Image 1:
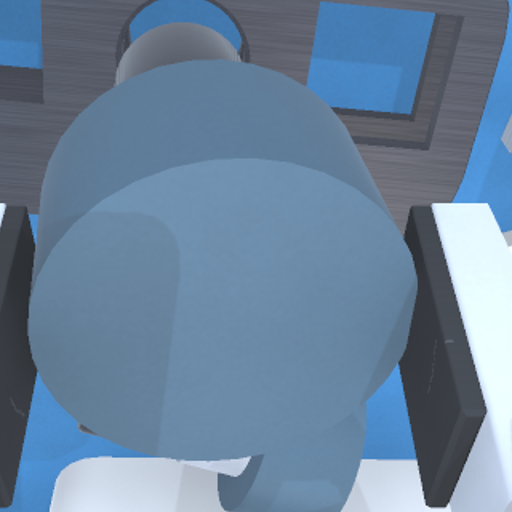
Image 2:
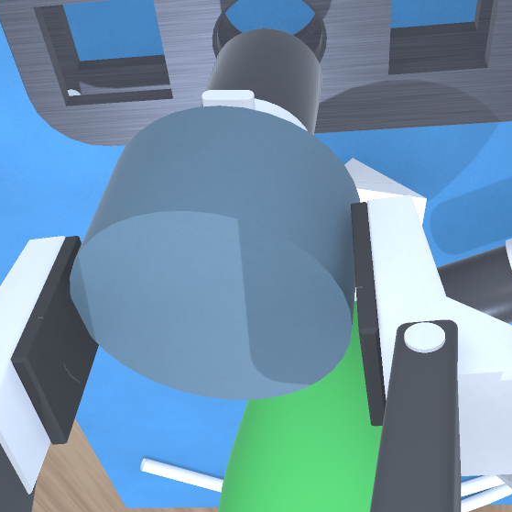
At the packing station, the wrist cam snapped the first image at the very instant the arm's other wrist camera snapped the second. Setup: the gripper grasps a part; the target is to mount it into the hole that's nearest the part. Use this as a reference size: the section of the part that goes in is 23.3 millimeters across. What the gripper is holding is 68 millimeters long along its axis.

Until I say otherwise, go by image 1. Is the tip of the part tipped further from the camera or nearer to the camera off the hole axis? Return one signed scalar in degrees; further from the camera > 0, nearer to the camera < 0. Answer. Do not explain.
-3

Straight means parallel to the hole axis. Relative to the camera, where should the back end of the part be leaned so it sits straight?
Toward the camera

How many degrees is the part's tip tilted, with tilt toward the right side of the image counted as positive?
-7°

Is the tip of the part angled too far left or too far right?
Too far left
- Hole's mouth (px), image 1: [182, 61]
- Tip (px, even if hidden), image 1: [180, 85]
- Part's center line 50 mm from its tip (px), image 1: [210, 244]
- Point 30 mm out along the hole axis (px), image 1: [176, 123]
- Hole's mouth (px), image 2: [269, 42]
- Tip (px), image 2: [268, 75]
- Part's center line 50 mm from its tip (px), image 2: [227, 238]
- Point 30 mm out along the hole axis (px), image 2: [266, 127]
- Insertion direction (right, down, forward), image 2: [0.06, -0.75, 0.66]
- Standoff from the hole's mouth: 12.6 mm
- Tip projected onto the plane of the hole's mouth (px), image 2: [268, 42]
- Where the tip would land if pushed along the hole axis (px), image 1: [183, 61]
